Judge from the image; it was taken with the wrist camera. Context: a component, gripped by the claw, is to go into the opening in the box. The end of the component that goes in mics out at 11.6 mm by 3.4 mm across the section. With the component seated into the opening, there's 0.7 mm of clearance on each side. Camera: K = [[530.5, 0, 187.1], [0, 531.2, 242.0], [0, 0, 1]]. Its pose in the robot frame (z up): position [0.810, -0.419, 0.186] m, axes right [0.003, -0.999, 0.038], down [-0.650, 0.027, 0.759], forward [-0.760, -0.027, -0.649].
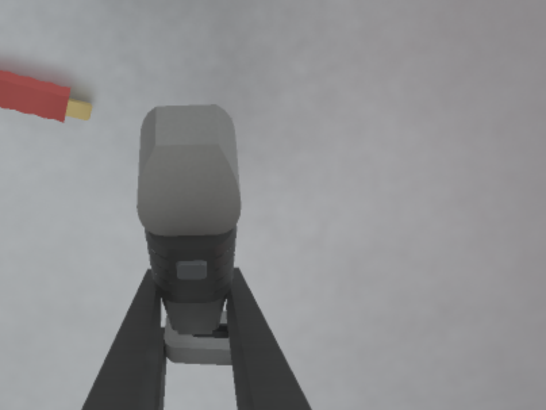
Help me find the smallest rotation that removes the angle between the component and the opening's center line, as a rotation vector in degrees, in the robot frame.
[0, 2, -1]

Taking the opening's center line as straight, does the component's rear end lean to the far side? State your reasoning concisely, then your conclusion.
If it were straight, the component would be seen about 25° from end-on
It's seen about 23° from end-on
Its rear end leans 25 - 23 = 2° to the near side, so its tip points to the far side
So: no

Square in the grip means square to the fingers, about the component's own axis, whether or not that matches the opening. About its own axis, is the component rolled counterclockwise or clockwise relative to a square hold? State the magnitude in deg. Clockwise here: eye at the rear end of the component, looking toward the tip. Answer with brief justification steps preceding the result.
Across its tip, its midline runs from [178, 330] to [212, 329]
Square in the fingers, that would run from [178, 330] to [212, 329]
So it's rolled about 0°
So: 0°

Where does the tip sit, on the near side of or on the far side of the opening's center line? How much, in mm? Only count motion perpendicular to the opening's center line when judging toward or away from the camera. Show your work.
Tip at [195, 329], opening at [210, 330]
Gap along the axis ≈ 10.4 mm
Pushed straight in, it lands at [195, 342]
Its miss has a component of 12.9 px to the near side
Scale that way ≈ 2.64 px/mm
Offset = 12.9 / 2.64 = 4.9 mm
So: 4.9 mm to the near side

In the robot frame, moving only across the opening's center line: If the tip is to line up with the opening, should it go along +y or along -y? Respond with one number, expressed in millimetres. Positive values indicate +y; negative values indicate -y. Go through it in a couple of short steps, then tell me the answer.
Move right ≈ 5.3 mm, along [0.02, -1.00, 0.07]
Move to the far side ≈ 4.9 mm, along [0.11, -0.06, -0.99]
y: 5.3 × -1.0 + 4.9 × -0.06 = -5.6 mm
So: -5.6

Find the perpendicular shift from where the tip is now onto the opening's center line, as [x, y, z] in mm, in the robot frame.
[0.6, -5.6, -4.5]

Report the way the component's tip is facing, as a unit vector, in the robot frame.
[-0.99, -0.04, -0.14]

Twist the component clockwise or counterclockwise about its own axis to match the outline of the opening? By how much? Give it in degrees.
4° clockwise

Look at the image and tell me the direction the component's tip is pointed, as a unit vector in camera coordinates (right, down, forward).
[0.03, 0.54, 0.84]

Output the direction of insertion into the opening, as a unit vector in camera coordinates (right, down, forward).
[0.02, 0.57, 0.82]

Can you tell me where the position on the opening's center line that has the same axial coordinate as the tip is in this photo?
[211, 316]

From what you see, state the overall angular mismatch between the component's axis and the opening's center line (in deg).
2
